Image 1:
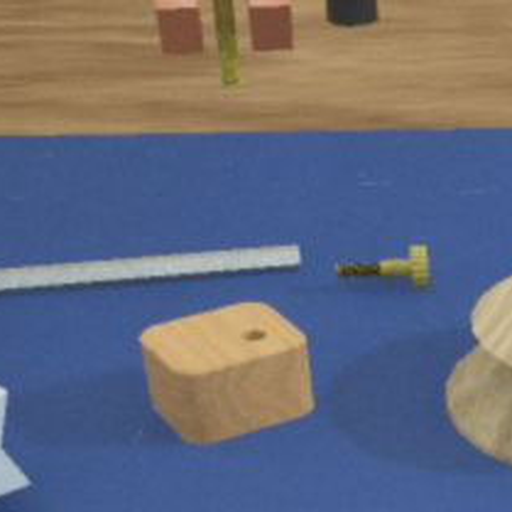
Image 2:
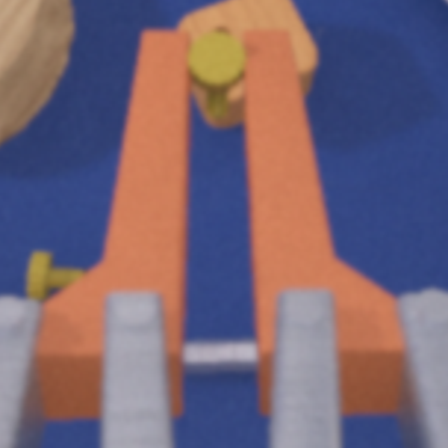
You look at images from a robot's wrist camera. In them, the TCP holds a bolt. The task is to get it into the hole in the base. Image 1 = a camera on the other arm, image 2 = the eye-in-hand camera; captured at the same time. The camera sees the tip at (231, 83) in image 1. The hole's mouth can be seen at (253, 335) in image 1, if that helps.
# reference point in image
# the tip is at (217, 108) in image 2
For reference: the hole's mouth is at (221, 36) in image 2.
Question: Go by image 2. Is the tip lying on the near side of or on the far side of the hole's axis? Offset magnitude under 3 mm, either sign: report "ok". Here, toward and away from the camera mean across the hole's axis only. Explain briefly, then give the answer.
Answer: Image 2: tip at (217, 108), hole at (221, 36)
Image 1: tip at (231, 83), hole at (253, 335)
Let g be the gap along the axis, d the offset away from image 2's camera, and s the offset to the right in image 2
s ≈ 0.0 mm
In image 2 it looks -13.1 mm out along the axis: 0.46 g + 0.89 d = -13.1
In image 1 it looks 48.3 mm out along the axis: 0.91 g - 0.42 d + 0.03 s = 48.3
Solving: g = 37.4 mm, d = -34.0 mm
Final answer: near side
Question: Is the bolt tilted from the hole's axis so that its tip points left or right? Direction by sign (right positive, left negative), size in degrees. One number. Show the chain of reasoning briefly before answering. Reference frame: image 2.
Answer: Tip at (217, 108)
20 mm back along its center line: (216, 58)
If it were straight, that would be at (219, 60)
The difference has a component of 3.0 px left
At about 6.1 px/mm, that's 3.0 / 6.1 = 0.5 mm
Its back end leans asin(0.5 / 20) = 1° that way, so its tip points right
Final answer: 1
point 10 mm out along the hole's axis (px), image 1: (247, 287)
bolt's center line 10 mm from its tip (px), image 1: (225, 30)
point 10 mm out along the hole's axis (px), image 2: (222, 15)
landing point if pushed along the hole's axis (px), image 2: (214, 178)
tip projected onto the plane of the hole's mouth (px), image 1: (256, 266)
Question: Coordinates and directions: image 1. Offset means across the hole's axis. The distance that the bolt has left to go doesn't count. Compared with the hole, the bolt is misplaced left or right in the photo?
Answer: Right
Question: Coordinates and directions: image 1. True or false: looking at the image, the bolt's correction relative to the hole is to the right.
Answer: False
